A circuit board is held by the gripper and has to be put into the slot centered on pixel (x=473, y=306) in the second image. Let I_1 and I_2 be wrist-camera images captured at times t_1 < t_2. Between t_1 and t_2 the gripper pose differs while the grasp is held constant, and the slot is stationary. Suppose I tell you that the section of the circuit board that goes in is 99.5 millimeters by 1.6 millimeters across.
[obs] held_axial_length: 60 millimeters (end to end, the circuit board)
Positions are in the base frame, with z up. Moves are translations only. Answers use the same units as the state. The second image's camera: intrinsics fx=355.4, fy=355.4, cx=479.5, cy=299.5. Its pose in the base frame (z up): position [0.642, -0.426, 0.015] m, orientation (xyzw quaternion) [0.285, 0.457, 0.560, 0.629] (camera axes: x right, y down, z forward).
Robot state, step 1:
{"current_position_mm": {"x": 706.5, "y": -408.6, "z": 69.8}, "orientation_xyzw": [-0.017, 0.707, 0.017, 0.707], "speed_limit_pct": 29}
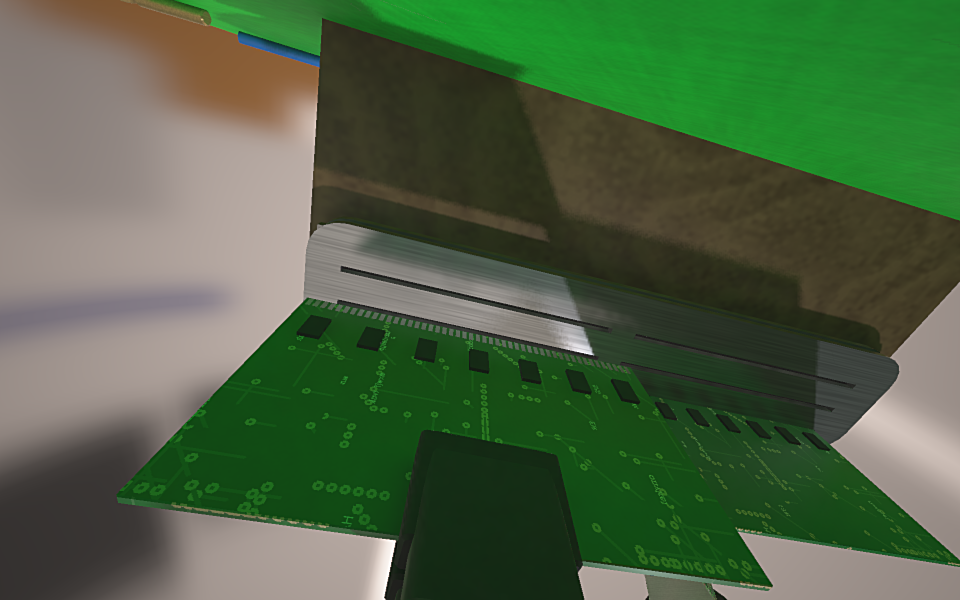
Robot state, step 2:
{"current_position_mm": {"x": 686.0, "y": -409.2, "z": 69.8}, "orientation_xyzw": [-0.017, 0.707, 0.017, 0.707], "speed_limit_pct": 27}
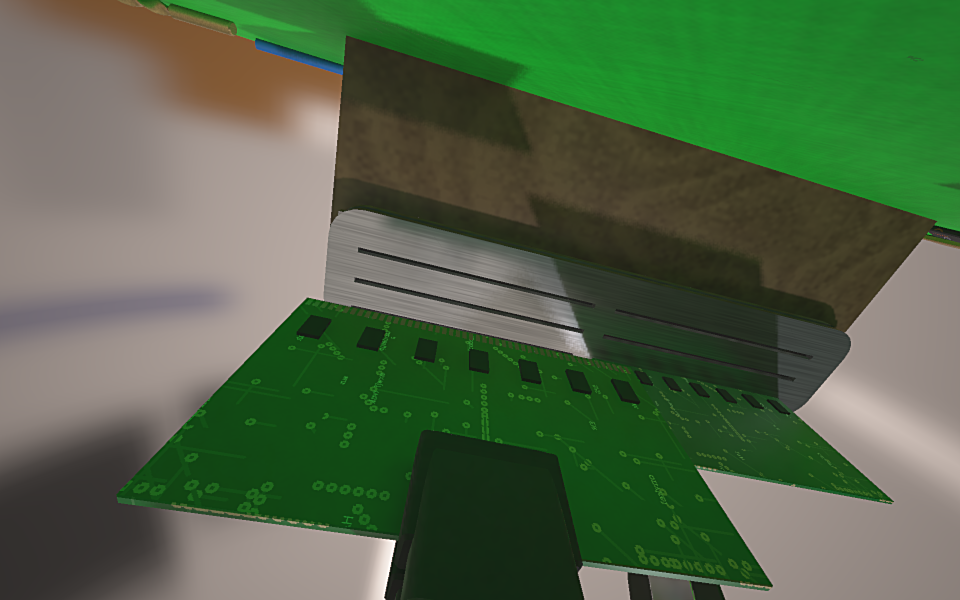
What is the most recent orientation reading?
[-0.017, 0.707, 0.017, 0.707]

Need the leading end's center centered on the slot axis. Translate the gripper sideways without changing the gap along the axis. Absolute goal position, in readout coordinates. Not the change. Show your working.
Now at {"x": 686.0, "y": -409.2, "z": 69.8}
Move by {"x": -0.1, "y": 2.0, "z": 11.9}
x: 686.0 - 0.1 = 685.9
y: -409.2 + 2.0 = -407.2
z: 69.8 + 11.9 = 81.7
So: {"x": 685.9, "y": -407.2, "z": 81.7}

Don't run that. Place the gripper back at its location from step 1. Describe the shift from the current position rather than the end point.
{"x": 20.5, "y": 0.6, "z": 0.0}

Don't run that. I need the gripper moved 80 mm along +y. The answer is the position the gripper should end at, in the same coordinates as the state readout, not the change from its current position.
{"x": 686.0, "y": -329.2, "z": 69.8}
